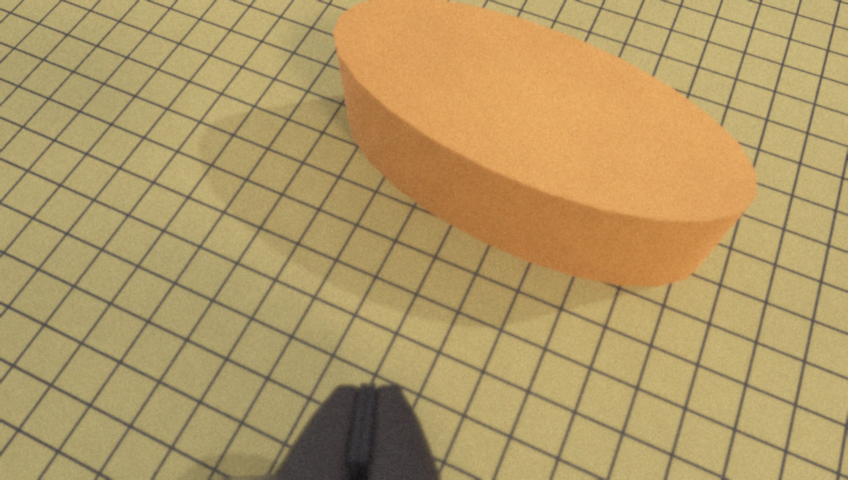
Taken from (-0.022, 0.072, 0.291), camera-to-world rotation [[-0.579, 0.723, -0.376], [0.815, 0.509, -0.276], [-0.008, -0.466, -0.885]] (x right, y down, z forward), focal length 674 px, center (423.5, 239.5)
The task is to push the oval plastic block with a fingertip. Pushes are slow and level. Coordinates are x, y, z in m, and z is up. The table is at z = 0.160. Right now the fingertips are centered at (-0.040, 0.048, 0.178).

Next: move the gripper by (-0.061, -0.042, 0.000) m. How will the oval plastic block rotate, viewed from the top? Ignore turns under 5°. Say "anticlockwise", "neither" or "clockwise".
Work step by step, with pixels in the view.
The push goes from (369, 404) to (386, 68).
In the view, it goes mostly up.
The center of mass is at (522, 141). Projected to the push's height, it's at (524, 129).
The push's line passes left of the center of mass.
Pushing up, left of the center of mass, turns it clockwise.
Answer: clockwise
